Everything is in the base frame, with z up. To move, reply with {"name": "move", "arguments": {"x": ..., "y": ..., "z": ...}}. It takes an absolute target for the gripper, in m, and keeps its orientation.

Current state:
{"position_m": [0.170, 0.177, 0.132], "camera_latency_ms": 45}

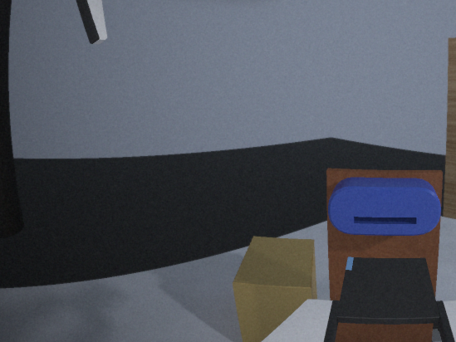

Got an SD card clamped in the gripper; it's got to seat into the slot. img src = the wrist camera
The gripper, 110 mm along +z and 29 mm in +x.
{"name": "move", "arguments": {"x": 0.199, "y": 0.177, "z": 0.242}}
